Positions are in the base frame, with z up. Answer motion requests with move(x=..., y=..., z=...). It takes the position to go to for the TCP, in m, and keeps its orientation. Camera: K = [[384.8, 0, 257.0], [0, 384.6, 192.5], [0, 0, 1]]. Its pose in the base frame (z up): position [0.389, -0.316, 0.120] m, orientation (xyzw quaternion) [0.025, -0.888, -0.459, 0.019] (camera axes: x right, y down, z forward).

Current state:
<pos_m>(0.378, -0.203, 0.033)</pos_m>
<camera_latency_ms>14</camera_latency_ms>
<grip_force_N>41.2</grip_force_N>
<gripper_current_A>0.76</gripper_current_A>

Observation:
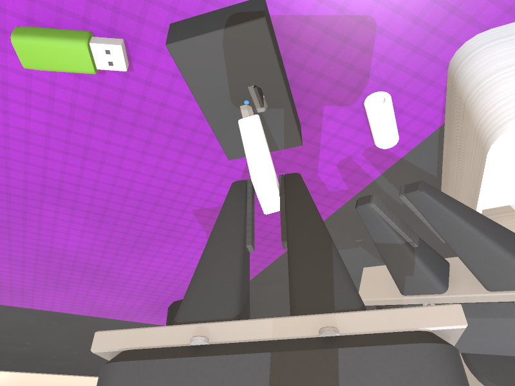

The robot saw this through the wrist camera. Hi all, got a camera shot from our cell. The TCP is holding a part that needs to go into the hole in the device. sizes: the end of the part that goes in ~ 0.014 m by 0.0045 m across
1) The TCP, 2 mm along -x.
move(x=0.376, y=-0.203, z=0.033)
